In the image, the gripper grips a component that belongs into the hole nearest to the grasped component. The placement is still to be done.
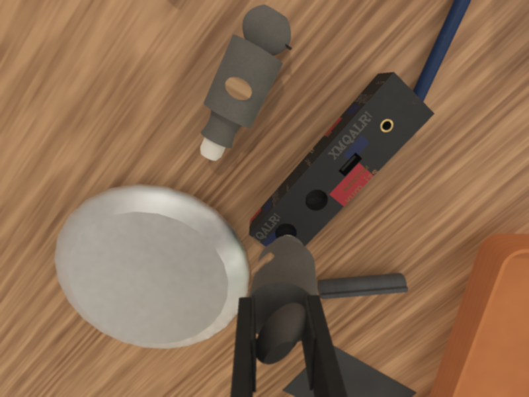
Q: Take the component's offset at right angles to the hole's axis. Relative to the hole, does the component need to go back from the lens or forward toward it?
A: Forward toward the lens, 1.7 mm.
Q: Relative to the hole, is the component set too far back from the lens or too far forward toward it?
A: Too far back from the lens, 1.7 mm.
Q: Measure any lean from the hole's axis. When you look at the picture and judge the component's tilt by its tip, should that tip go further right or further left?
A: The tip should go further left.
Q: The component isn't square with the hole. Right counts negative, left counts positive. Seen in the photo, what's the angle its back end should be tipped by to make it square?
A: -7°
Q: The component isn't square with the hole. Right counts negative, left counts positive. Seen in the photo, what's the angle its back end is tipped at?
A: 7°
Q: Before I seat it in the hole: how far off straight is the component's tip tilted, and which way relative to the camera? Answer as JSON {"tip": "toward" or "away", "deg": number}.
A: {"tip": "away", "deg": 4}
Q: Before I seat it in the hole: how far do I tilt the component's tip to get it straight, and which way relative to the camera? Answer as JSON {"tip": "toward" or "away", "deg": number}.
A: {"tip": "toward", "deg": 4}
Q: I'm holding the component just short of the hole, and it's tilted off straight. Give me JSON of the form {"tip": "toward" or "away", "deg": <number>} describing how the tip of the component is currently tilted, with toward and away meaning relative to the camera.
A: {"tip": "away", "deg": 4}
